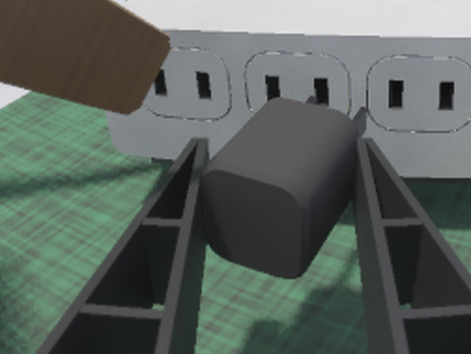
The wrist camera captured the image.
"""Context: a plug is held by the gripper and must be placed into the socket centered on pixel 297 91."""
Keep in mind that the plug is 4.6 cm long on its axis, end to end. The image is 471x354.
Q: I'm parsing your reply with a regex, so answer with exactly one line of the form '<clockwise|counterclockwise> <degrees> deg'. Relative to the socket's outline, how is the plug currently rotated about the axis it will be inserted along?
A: clockwise 4 deg

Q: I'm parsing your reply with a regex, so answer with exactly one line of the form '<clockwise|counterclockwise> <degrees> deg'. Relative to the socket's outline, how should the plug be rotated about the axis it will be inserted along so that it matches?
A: counterclockwise 4 deg

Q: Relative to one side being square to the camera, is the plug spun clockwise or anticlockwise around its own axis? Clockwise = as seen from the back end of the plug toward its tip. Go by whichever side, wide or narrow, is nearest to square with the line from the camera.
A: Anticlockwise

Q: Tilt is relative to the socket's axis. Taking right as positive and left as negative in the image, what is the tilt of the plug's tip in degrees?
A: 12°

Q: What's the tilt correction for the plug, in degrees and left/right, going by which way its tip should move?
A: 12° left

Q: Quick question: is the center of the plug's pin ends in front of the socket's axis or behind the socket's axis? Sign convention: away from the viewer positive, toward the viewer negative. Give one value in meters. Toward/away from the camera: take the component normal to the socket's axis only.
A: -0.0057

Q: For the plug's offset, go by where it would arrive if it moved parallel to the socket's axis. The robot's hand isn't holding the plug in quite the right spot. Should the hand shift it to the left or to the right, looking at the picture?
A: It should shift it to the left.

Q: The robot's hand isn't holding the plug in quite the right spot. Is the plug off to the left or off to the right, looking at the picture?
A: It's off to the right.

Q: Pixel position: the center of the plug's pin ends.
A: [338, 112]

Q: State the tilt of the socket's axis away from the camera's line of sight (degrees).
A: 31

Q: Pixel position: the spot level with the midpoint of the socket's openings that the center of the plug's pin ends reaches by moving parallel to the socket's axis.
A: [345, 86]
